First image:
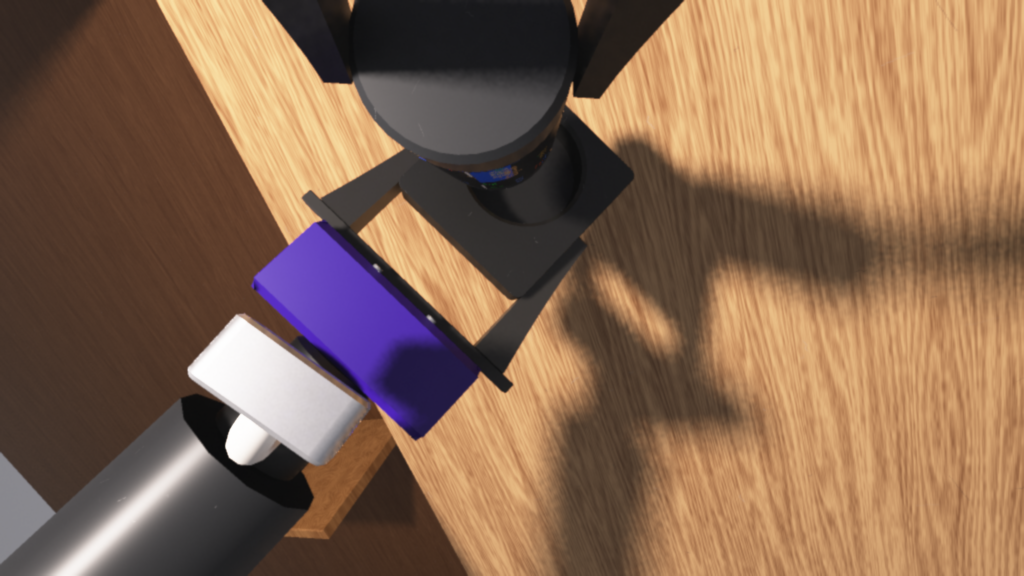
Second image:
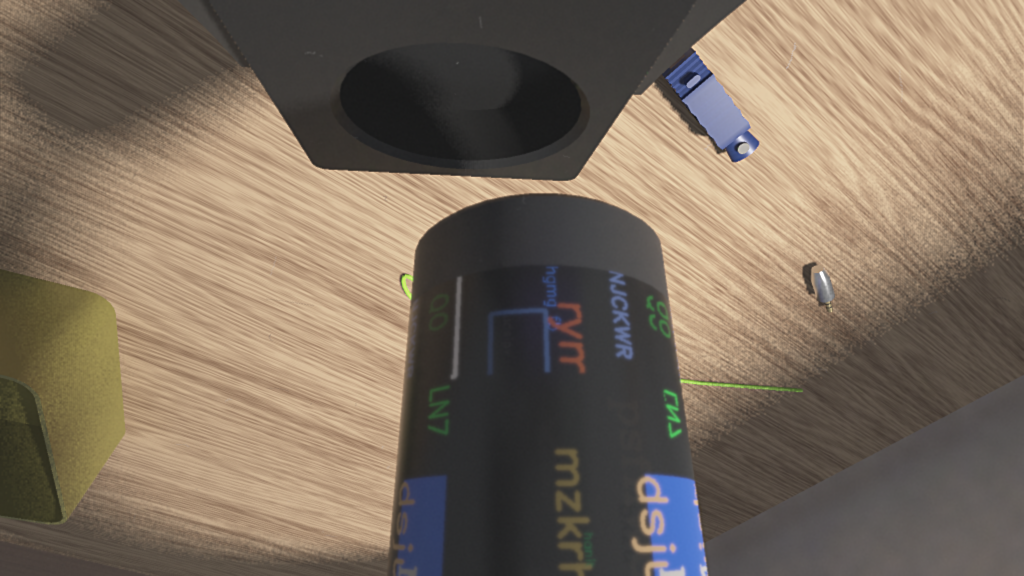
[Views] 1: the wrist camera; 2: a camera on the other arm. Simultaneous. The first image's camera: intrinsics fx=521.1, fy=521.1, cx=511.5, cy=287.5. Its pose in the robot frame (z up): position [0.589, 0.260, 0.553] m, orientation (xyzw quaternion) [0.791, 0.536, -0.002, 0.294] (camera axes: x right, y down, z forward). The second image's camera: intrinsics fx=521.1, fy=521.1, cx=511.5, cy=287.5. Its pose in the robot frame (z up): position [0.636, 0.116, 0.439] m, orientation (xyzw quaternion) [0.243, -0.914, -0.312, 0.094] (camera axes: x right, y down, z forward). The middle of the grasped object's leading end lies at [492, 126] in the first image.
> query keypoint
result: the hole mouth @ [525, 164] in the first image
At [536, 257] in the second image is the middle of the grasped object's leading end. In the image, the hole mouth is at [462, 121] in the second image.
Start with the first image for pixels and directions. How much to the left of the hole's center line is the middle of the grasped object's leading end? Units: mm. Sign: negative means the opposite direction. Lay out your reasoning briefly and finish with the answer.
Leading end at [492, 126], hole at [525, 164]
Gap along the axis ≈ 36.2 mm
Pushed straight in, it lands at [485, 156]
Its miss has a component of 40.2 px left
Scale that way ≈ 2.07 px/mm
Offset = 40.2 / 2.07 = 19.4 mm
Final answer: 19.4
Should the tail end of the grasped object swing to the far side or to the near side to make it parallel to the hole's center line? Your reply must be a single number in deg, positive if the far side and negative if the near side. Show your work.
Leading end at [492, 126]
50 mm back along its center line: [482, 98]
If it were straight, that would be at [507, 65]
The difference has a component of 37.7 px to the near side
At about 2.95 px/mm, that's 37.7 / 2.95 = 12.8 mm
Its tail end leans asin(12.8 / 50) = 15° that way, so its leading end points to the far side
Final answer: 15
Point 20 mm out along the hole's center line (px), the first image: [532, 150]
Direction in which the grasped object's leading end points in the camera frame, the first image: [0.03, -0.13, 0.99]
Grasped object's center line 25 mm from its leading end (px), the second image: [539, 369]
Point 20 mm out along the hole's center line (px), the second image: [461, 199]
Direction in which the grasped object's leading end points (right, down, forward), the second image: [0.00, -0.91, 0.42]
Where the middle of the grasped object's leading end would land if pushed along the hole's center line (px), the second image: [536, 102]
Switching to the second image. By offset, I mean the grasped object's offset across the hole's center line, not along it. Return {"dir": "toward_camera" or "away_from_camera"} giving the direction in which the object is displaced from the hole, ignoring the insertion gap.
{"dir": "toward_camera"}
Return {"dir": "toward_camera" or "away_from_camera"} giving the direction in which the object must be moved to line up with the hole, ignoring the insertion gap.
{"dir": "away_from_camera"}
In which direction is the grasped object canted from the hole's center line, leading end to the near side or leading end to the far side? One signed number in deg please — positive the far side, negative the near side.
16
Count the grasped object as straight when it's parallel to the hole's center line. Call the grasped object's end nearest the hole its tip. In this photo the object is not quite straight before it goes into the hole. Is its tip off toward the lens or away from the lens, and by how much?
Away from the lens, 16°
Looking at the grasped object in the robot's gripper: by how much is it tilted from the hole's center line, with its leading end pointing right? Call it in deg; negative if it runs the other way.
0
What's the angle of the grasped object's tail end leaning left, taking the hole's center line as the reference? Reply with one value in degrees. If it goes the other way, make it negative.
0
